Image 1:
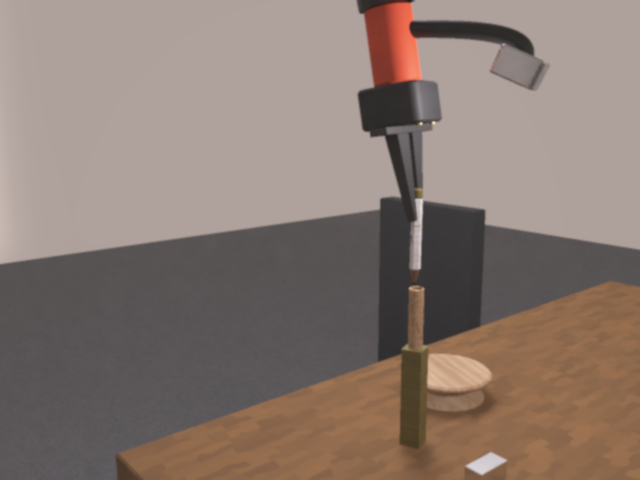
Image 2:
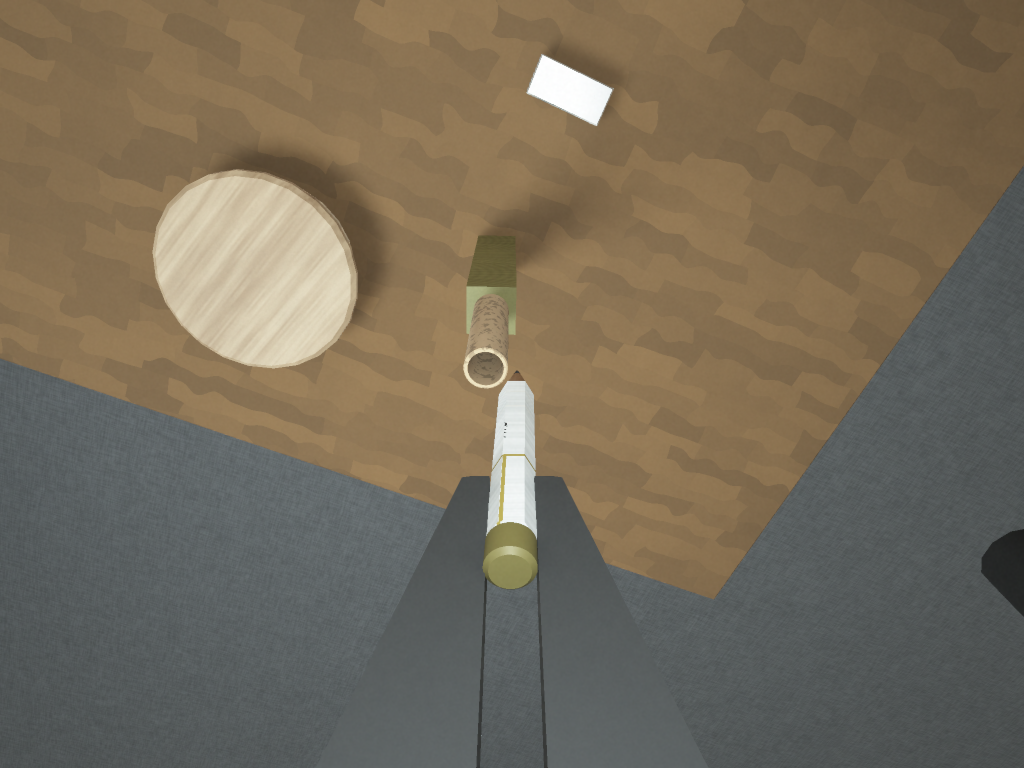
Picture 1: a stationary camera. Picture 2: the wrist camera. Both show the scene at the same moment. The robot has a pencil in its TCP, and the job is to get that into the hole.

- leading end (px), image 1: (414, 285)
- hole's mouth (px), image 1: (416, 288)
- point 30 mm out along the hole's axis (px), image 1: (417, 256)
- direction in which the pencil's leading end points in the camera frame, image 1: [-0.01, 0.98, 0.18]
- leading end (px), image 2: (517, 371)
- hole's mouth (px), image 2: (485, 368)
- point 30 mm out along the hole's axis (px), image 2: (481, 413)
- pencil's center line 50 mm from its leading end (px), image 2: (514, 460)
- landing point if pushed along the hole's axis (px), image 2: (517, 365)
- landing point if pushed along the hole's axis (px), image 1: (414, 291)
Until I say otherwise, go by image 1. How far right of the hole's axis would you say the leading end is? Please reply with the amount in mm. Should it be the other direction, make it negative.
-2.1
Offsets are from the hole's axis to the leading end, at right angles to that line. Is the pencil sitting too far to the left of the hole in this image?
Yes
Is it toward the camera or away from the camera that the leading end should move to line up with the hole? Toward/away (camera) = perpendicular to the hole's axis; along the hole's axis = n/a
away
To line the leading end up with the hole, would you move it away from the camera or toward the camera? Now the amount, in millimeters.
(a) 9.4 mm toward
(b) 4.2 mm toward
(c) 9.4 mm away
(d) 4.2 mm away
c
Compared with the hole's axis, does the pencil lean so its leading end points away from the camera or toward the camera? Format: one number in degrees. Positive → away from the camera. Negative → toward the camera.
-1
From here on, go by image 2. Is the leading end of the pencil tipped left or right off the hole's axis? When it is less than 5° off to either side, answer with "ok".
ok
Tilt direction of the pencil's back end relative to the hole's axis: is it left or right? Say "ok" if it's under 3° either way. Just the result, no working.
ok
